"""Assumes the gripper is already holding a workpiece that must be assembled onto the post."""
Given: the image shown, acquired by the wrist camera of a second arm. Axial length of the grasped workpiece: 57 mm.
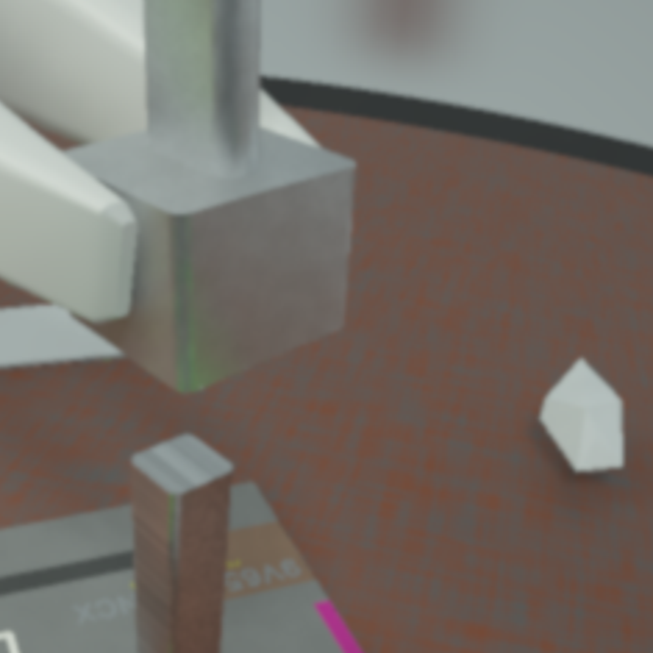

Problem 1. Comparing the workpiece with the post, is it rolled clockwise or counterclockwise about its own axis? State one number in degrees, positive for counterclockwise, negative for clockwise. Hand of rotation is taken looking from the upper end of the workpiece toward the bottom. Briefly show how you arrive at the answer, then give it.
Across its bottom, its midline runs from (118, 352) to (281, 289)
Matched to the post, that would run from (119, 353) to (280, 288)
So it's rolled about 1° clockwise
Answer: -1

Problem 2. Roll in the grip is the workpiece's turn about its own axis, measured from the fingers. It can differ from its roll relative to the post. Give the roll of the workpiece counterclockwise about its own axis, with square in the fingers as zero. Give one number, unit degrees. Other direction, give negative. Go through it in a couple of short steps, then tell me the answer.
Across its bottom, its midline runs from (118, 352) to (281, 289)
Square in the fingers, that would run from (119, 353) to (280, 288)
So it's rolled about 1° clockwise
Answer: -1

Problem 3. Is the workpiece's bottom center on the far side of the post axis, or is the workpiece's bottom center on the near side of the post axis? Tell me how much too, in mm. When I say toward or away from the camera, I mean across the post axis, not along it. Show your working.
Bottom at (204, 318), post at (181, 463)
Gap along the axis ≈ 27.0 mm
Pushed straight on, it lands at (197, 513)
Its miss has a component of 49.7 px to the near side
Scale that way ≈ 4.66 px/mm
Offset = 49.7 / 4.66 = 10.7 mm
Answer: 10.7 mm to the near side

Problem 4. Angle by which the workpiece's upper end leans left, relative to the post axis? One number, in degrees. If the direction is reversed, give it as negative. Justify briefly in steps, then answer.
Bottom at (204, 318)
30 mm back along its center line: (200, 46)
If it were straight, that would be at (216, 44)
The difference has a component of 16.2 px left
At about 10.62 px/mm, that's 16.2 / 10.62 = 1.5 mm
Its upper end leans asin(1.5 / 30) = 3° that way, so its bottom points right
Answer: 3

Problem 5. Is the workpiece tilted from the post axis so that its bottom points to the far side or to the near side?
Far side

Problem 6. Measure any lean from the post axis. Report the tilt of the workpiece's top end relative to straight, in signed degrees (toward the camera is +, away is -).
+2°

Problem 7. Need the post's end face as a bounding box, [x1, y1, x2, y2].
[127, 432, 237, 496]

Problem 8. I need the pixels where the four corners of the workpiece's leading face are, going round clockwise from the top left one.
(63, 313), (220, 257), (350, 326), (183, 398)

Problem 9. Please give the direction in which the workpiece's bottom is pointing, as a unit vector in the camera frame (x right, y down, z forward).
[0.00, 0.75, 0.67]

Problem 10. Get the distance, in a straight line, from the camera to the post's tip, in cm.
12.6 cm

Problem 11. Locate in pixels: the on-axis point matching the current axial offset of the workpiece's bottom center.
(186, 277)

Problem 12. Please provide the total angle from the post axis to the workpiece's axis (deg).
4
